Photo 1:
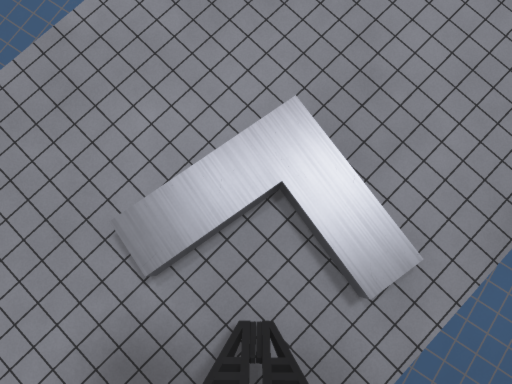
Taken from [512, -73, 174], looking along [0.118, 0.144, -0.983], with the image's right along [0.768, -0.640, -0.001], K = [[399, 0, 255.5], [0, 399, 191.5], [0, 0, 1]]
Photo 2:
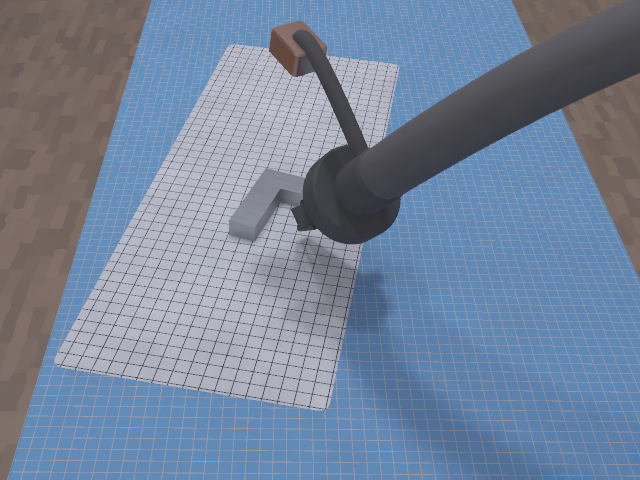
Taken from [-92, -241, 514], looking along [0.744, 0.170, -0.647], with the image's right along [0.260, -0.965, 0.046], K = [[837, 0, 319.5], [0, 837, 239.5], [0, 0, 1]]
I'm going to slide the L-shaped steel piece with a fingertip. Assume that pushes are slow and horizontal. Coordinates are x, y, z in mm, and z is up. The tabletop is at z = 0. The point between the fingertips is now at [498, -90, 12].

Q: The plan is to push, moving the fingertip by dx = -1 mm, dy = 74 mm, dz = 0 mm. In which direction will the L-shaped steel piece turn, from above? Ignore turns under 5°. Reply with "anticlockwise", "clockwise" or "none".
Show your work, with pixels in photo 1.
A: The push goes from [256, 324] to [141, 182].
In photo 1, it goes mostly up.
The center of mass is at [271, 199].
The push's line passes left of the center of mass.
Pushing up, left of the center of mass, turns it clockwise.
Answer: clockwise

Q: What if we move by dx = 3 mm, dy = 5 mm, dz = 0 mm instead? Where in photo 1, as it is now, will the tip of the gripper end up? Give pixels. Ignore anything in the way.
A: [252, 309]
